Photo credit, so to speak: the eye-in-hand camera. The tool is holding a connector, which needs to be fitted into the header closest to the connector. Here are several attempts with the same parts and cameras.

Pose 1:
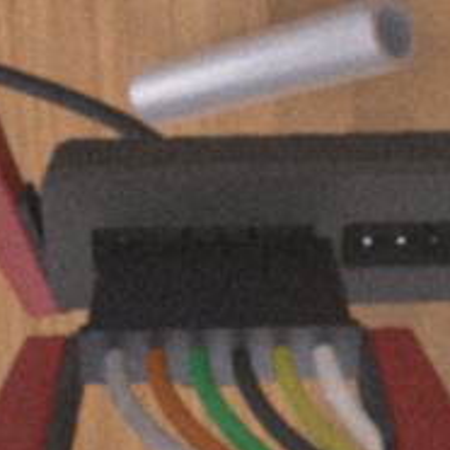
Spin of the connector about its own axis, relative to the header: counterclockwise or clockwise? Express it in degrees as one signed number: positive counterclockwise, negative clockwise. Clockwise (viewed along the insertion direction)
0

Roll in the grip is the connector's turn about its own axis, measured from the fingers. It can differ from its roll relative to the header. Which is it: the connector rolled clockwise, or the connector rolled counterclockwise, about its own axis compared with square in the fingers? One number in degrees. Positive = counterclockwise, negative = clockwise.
0

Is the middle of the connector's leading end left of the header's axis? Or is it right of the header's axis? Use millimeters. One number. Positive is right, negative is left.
+2.4

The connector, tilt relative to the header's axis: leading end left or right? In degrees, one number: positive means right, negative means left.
0
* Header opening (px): (203,248)
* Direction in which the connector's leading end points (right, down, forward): [-0.01, -0.38, 0.93]
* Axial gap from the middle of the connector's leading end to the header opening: 6.5 mm

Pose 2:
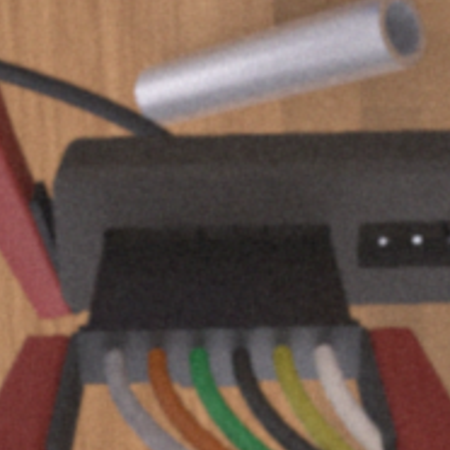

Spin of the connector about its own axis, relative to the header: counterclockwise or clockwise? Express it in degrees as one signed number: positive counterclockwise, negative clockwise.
0

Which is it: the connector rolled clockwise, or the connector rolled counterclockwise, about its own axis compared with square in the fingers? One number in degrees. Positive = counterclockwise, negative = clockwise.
0

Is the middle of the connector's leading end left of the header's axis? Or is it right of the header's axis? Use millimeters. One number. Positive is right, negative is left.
0.0

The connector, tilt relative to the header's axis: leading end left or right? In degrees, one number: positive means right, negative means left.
0
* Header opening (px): (217,248)
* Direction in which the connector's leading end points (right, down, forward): [-0.01, -0.38, 0.93]
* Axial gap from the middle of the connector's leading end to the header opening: 4.3 mm

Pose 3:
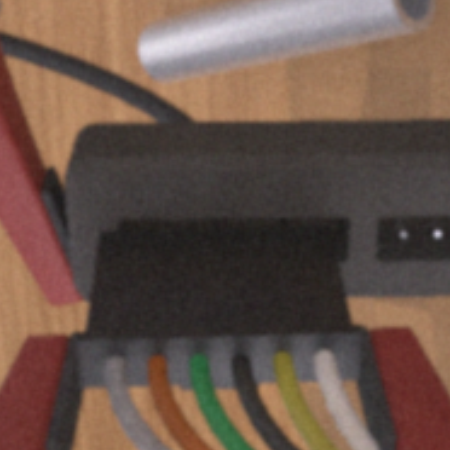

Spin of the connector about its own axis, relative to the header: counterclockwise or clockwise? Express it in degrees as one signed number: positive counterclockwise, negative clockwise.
+1

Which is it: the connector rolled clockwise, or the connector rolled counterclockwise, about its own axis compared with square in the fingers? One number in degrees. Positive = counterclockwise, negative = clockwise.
0

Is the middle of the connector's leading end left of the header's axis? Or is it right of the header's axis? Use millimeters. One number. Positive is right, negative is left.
-3.1

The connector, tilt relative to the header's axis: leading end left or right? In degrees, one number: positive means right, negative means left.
-1
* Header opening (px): (233,241)
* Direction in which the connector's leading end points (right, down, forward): [-0.02, -0.48, 0.87]
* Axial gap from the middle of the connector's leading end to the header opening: 2.0 mm

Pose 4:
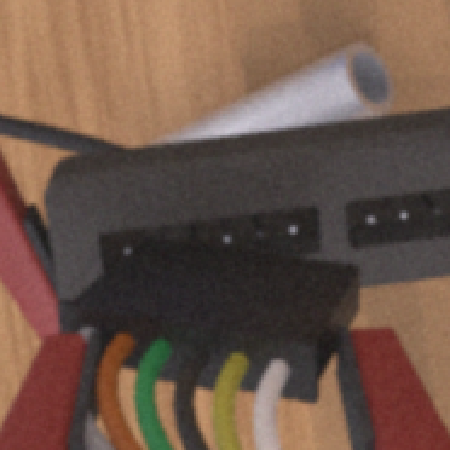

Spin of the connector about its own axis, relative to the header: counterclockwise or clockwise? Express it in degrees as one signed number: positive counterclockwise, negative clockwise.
-5

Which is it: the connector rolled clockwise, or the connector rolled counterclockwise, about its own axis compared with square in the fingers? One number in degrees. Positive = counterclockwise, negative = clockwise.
+1

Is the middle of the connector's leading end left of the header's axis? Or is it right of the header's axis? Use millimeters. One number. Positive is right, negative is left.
+5.5

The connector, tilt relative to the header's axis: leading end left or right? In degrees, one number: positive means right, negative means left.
+26
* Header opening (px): (211,243)
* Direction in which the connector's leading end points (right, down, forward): [0.37, -0.29, 0.88]
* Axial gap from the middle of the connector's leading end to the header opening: 9.4 mm
